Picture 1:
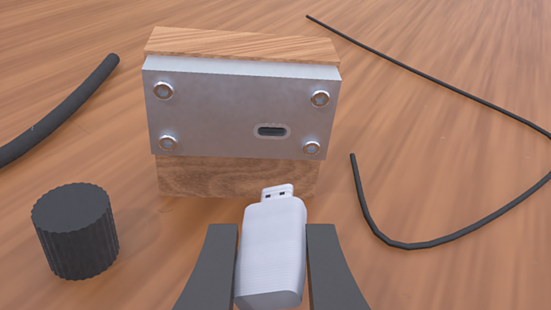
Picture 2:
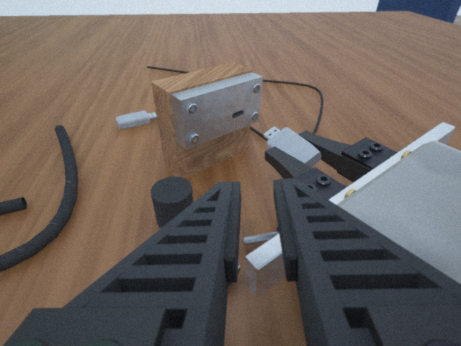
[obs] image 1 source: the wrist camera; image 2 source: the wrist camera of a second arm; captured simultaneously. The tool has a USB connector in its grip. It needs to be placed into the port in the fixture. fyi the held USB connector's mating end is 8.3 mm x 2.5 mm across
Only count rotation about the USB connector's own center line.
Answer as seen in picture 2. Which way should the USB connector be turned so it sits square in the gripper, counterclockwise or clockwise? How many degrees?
clockwise, 20°

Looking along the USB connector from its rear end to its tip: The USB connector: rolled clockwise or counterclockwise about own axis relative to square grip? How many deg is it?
counterclockwise, 20°
